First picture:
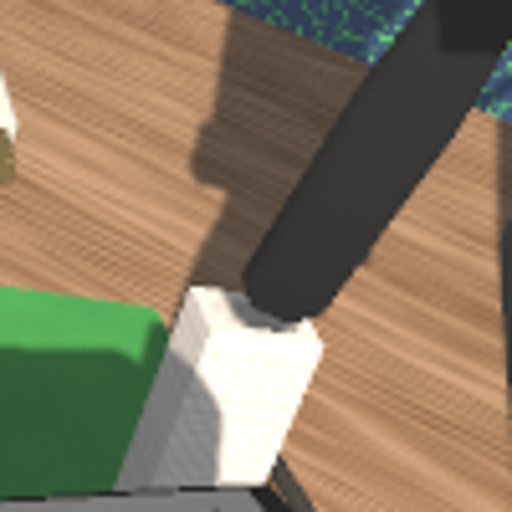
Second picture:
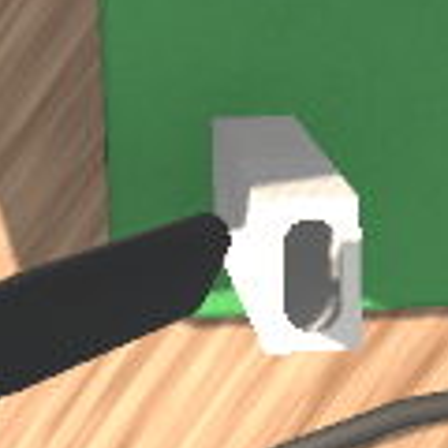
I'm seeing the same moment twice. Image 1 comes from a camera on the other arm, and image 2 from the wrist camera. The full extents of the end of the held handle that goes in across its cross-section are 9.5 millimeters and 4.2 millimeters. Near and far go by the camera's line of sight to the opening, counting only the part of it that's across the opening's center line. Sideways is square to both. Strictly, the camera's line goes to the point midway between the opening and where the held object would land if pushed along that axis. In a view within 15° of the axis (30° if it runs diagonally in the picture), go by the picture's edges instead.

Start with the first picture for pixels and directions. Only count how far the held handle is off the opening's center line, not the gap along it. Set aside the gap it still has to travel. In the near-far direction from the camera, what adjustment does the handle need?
Move it farther from the camera.
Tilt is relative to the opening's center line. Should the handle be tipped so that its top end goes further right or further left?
left
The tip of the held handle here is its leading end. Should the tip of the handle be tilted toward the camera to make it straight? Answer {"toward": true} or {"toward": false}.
{"toward": true}
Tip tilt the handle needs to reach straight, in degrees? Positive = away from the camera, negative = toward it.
-25°
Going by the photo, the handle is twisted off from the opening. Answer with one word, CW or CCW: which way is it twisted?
CW
